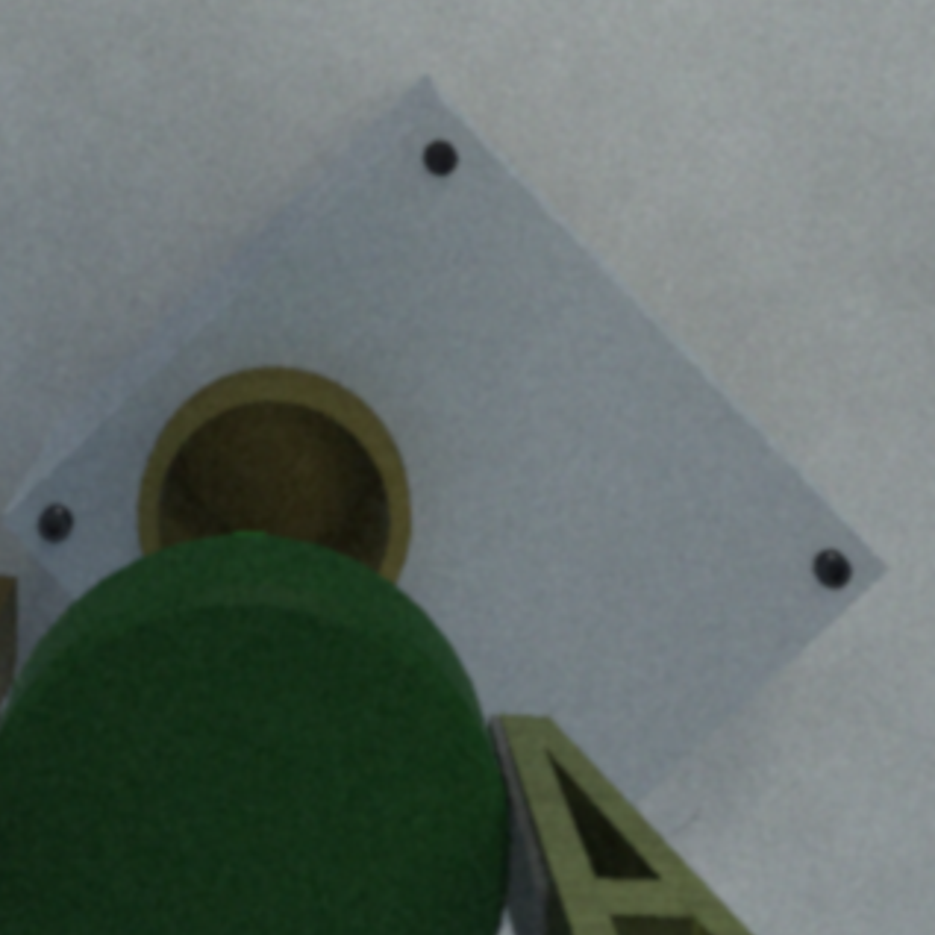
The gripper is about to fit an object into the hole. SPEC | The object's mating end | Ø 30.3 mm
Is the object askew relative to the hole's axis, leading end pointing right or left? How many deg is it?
Left, 4°
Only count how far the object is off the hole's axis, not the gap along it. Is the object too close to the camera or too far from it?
Too close
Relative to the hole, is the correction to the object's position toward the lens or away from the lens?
Away from the lens
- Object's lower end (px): (247, 664)
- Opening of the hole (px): (273, 518)
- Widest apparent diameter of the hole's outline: 237 px
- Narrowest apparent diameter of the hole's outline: 230 px
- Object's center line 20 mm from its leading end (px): (241, 823)
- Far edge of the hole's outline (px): (257, 634)
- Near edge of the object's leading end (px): (265, 534)
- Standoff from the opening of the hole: 39.2 mm
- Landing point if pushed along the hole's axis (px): (274, 476)
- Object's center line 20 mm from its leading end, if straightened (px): (224, 822)
